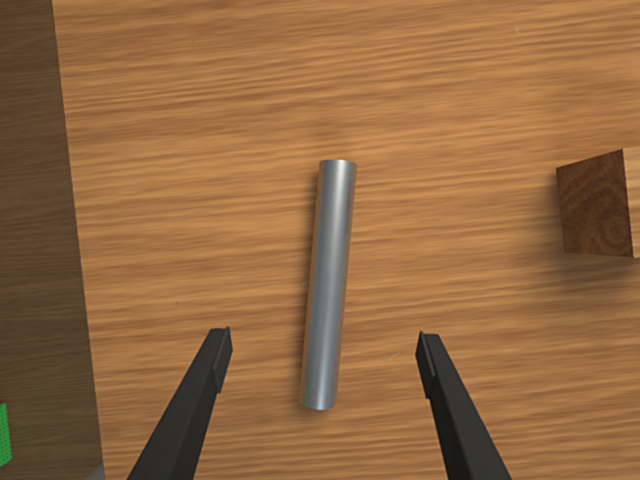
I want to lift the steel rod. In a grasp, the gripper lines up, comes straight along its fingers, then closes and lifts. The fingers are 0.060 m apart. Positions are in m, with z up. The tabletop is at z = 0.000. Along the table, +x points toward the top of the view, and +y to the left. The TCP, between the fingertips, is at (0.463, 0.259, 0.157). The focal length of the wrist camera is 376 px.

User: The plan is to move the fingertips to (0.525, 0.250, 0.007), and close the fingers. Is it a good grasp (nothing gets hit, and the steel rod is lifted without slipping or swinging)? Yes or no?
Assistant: No

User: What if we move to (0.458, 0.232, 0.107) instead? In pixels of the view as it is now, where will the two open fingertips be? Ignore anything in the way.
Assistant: (317, 318) and (449, 322)

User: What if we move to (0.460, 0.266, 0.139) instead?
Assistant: (224, 332) and (385, 336)

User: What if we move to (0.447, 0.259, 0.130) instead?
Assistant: (249, 358) and (400, 362)

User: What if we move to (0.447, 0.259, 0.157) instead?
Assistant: (229, 388) and (414, 393)
